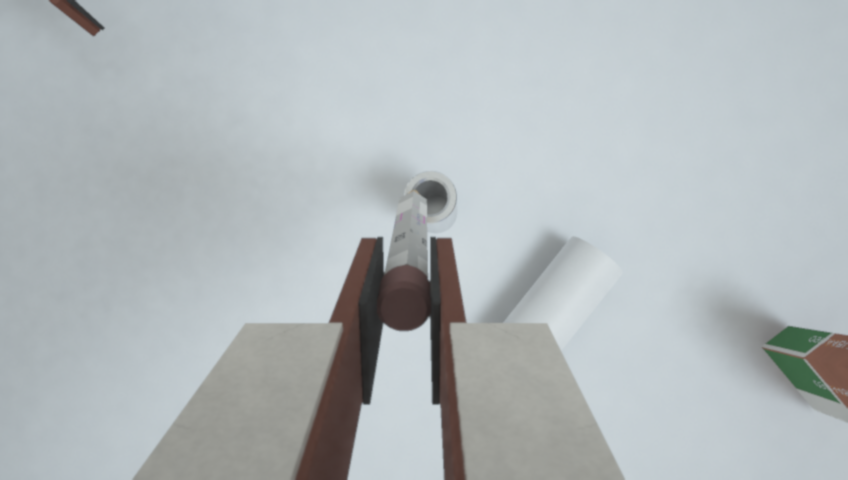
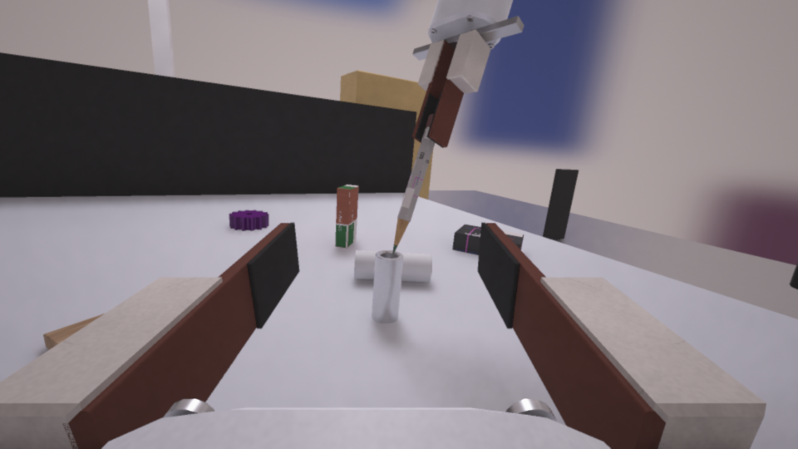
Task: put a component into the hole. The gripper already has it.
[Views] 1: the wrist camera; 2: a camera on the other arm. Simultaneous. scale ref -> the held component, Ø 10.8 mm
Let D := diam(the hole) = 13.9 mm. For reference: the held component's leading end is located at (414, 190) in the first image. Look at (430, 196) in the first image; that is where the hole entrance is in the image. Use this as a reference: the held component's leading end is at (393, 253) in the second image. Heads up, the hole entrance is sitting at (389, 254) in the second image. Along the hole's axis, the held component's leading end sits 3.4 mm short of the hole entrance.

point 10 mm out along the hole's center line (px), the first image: (428, 193)
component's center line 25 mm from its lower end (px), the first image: (412, 205)
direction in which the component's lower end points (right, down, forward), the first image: [0.00, -0.30, 0.95]
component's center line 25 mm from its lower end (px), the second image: (403, 220)
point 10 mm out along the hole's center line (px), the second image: (390, 241)
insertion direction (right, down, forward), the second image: [-0.08, 0.97, 0.25]
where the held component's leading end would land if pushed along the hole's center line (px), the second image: (392, 257)
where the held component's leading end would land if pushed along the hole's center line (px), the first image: (414, 191)
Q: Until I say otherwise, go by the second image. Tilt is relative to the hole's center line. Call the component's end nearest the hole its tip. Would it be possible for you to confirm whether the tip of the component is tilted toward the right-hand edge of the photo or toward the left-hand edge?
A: It is tilted toward the left-hand edge.
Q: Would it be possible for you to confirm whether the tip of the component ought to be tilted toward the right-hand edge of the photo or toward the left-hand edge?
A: It ought to be tilted toward the right-hand edge.
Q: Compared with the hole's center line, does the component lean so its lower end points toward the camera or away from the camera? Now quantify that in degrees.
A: 17° toward
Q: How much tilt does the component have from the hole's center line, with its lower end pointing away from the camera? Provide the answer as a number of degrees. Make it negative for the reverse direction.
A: -17
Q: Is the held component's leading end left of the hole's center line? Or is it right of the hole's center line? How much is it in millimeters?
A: 2.6 mm right
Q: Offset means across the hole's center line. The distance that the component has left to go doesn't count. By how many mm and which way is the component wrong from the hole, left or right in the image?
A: 2.6 mm right
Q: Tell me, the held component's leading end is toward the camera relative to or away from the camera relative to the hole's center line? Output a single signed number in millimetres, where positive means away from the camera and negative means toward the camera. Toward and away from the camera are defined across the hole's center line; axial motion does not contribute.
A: -6.0
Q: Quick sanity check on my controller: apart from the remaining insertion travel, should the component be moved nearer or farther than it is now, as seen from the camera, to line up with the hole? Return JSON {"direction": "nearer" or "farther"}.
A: {"direction": "farther"}
